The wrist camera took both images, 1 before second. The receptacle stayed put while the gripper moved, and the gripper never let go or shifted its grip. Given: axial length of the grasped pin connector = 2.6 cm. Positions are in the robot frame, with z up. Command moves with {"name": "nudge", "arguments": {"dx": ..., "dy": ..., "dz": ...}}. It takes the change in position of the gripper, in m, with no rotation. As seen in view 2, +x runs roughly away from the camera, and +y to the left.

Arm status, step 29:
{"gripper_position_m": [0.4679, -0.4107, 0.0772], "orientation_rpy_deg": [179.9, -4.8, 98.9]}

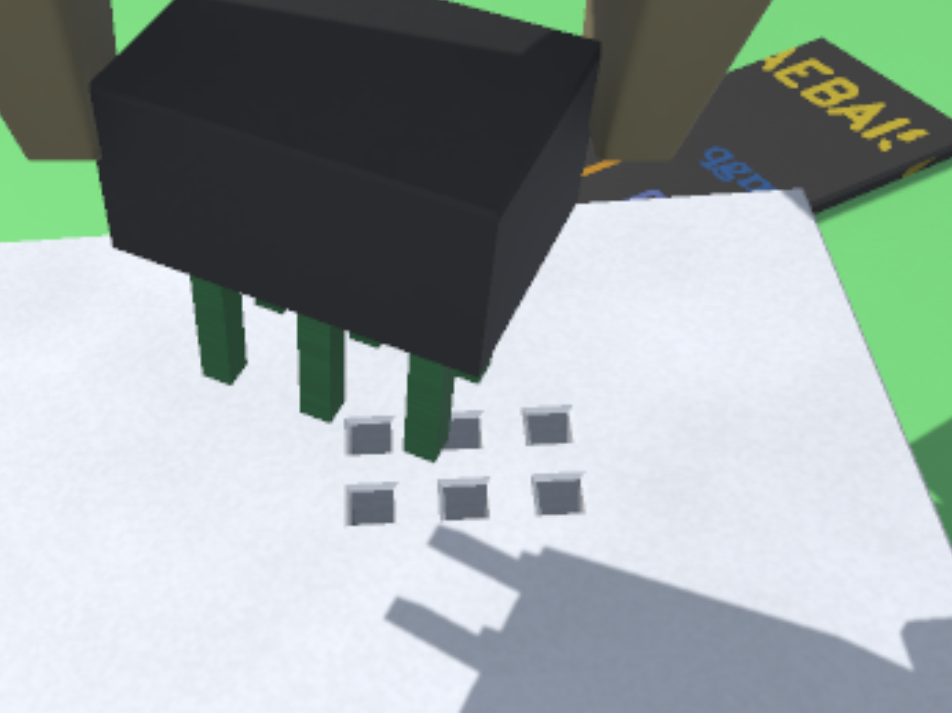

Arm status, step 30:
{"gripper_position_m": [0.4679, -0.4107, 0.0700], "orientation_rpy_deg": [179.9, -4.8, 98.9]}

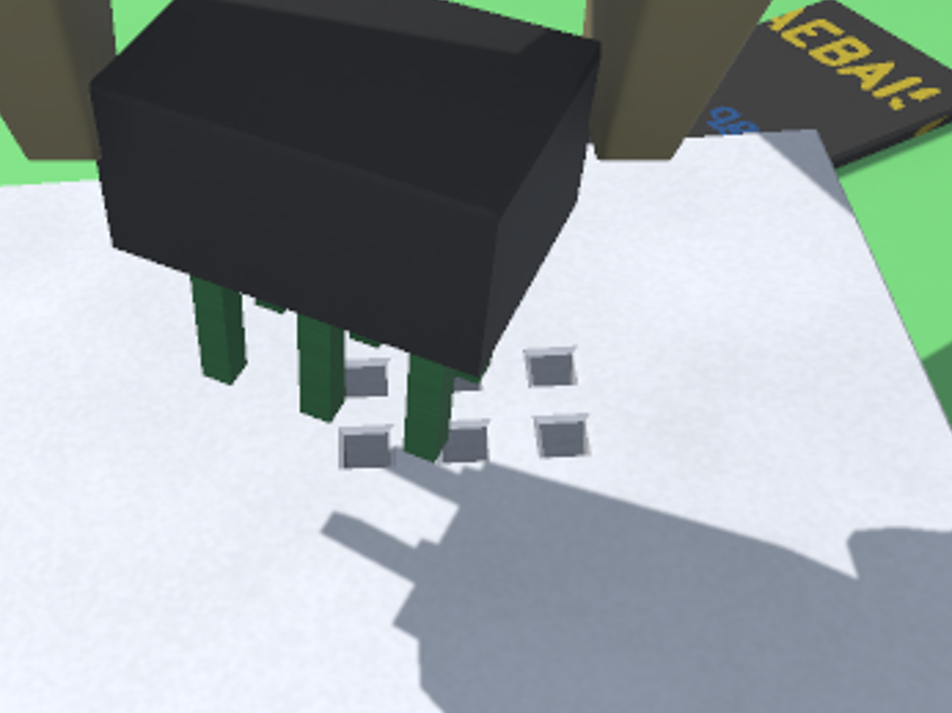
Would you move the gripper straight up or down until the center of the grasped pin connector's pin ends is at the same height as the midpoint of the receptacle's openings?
{"name": "nudge", "arguments": {"dx": 0.0000, "dy": 0.0000, "dz": -0.0114}}
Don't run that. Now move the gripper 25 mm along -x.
{"name": "nudge", "arguments": {"dx": -0.0250, "dy": 0.0000, "dz": 0.0000}}
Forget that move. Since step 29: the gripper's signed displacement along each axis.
[0.0000, 0.0000, -0.0072]
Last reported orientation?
[179.9, -4.8, 98.9]
